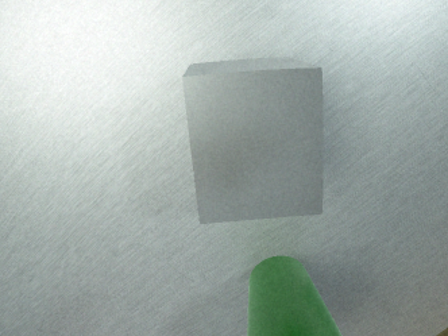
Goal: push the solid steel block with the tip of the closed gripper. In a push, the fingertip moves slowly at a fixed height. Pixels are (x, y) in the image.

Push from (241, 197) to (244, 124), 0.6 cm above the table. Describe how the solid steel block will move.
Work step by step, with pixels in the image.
In the image, it goes mostly up.
The center of mass is at (249, 128). Projected to the push's height, it's at (244, 115).
The push's line passes through the center of mass.
Pushing up, through the center of mass, slides it with almost no turn.
Answer: It slides along with almost no turn.
